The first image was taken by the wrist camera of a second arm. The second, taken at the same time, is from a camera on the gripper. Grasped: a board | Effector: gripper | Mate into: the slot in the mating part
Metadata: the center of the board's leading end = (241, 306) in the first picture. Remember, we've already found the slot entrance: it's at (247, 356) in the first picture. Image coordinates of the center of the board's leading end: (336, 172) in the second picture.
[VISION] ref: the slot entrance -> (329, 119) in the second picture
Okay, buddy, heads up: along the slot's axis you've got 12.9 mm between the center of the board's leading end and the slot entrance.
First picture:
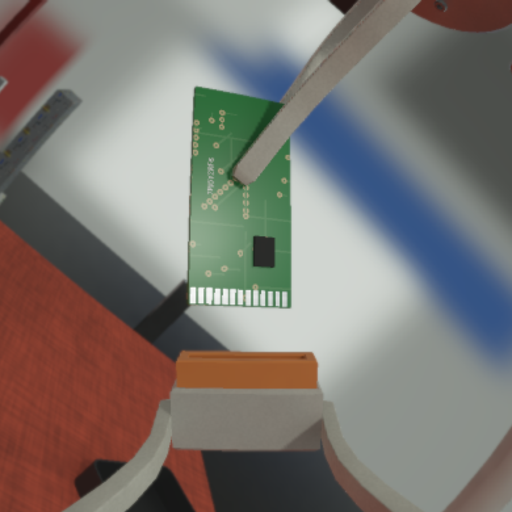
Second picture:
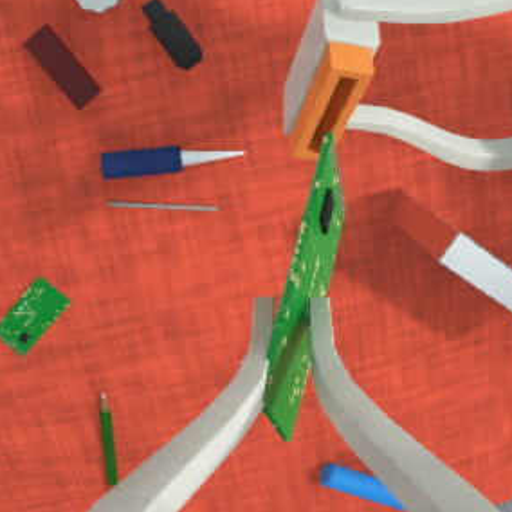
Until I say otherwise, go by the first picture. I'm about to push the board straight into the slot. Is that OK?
No. Swing the board's tail end 14 degrees toward the camera, pivoting on its tip. Turn it 24 degrees clockwise, as seen from its tail end. Move the board 1.6 mm right and 1.6 mm away from the camera. Then push it straight in.
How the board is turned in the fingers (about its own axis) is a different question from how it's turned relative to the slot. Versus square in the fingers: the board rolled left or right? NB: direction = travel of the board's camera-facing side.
right
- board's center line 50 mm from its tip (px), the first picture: (242, 116)
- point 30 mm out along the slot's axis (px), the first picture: (248, 236)
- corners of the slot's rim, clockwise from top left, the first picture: (190, 353), (303, 354), (305, 358), (188, 357)
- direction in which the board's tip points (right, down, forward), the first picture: [-0.01, 1.00, -0.05]
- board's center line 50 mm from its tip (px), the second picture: (282, 391)
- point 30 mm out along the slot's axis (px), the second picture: (334, 239)
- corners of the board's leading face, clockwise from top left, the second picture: (325, 131), (333, 132), (346, 207), (339, 207)
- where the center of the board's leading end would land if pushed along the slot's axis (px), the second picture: (334, 124)
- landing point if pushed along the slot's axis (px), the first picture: (240, 357)
